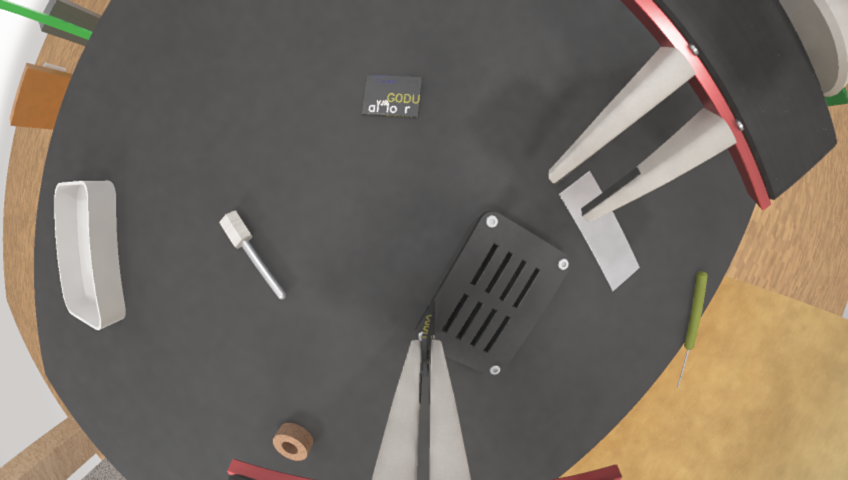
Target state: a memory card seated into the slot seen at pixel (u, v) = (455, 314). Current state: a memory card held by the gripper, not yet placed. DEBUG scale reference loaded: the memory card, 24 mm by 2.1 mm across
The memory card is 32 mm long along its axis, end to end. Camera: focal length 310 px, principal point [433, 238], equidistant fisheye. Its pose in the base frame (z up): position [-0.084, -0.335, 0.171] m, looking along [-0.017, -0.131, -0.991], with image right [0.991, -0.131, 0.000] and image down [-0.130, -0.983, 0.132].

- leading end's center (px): [433, 320]
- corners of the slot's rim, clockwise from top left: [464, 294], [468, 296], [445, 333], [441, 330]
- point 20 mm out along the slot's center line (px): [457, 329]
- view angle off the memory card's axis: 34°
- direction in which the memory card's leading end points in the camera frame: [0.12, -0.32, 0.94]
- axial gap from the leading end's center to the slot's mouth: 4.2 mm
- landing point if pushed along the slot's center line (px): [433, 317]
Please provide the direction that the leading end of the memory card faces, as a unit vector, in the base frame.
[0.14, 0.18, -0.97]
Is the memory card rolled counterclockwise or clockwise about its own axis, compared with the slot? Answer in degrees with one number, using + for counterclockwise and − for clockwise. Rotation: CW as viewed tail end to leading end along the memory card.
+29
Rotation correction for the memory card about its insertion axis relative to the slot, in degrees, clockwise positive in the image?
+29
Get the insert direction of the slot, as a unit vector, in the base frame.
[0.00, 0.00, -1.00]
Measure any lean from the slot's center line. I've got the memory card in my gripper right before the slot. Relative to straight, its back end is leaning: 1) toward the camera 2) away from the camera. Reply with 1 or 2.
2
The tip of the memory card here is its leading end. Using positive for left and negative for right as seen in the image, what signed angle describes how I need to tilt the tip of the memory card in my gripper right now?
8°
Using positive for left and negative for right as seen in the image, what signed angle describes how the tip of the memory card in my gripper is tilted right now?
-8°
